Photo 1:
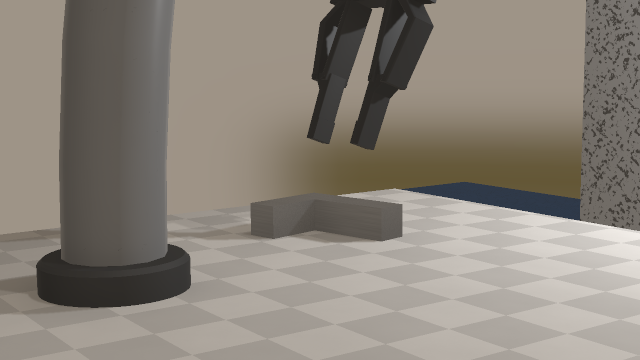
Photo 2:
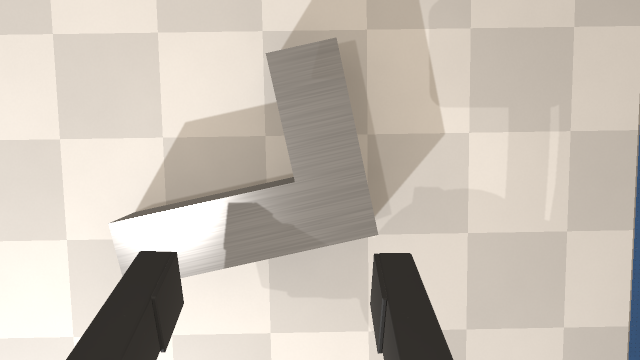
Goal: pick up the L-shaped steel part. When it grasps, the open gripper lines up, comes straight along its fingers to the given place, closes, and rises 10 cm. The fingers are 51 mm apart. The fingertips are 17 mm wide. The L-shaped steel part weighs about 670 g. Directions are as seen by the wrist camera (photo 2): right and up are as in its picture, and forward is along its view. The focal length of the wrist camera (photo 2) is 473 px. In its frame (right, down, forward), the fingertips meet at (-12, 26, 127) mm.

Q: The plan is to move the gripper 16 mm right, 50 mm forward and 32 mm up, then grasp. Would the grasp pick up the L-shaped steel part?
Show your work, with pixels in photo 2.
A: Open fingertips: (262, 164) and (399, 165)
Their height above the table: 15 mm
Way in: a finger hits the L-shaped steel part at (233, 201).
Answer: No
